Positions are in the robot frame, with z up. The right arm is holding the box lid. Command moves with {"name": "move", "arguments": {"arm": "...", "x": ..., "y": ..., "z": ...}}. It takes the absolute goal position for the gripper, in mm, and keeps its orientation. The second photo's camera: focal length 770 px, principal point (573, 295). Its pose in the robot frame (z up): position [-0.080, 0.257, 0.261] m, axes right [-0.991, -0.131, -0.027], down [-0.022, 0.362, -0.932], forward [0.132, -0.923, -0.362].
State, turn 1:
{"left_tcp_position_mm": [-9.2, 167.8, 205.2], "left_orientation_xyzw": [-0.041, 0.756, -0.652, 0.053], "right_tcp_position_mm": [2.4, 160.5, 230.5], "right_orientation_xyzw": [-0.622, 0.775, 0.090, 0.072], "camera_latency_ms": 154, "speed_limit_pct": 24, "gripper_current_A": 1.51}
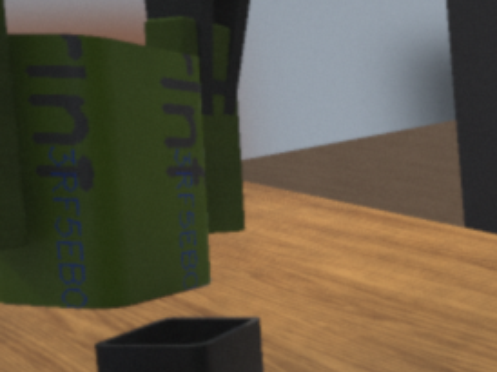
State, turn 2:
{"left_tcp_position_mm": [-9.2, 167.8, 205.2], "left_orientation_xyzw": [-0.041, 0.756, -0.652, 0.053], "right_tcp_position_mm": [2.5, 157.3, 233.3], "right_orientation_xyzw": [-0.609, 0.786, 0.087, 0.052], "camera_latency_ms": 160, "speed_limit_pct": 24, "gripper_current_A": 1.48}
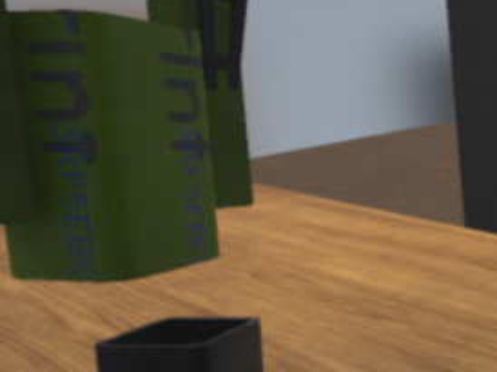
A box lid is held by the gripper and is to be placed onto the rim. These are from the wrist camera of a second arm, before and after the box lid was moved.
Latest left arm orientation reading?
[-0.041, 0.756, -0.652, 0.053]
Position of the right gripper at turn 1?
[2.4, 160.5, 230.5]
